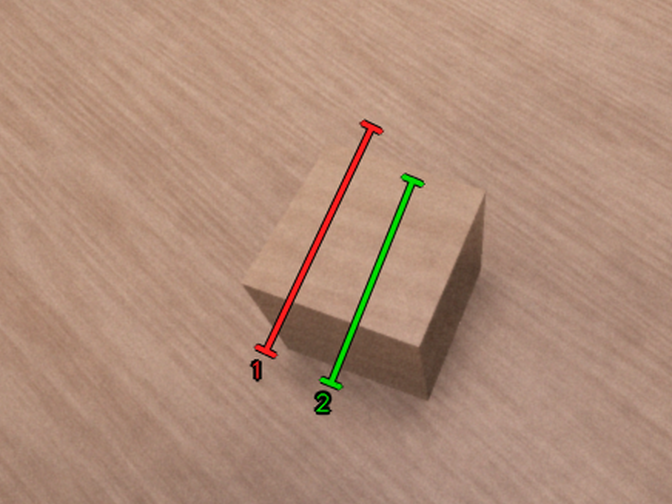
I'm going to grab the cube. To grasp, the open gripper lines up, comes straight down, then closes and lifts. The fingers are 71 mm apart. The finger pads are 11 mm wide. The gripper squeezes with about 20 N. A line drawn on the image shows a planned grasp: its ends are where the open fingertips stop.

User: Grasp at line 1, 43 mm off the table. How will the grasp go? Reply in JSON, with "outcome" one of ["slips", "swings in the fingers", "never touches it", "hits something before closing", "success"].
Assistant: {"outcome": "success"}
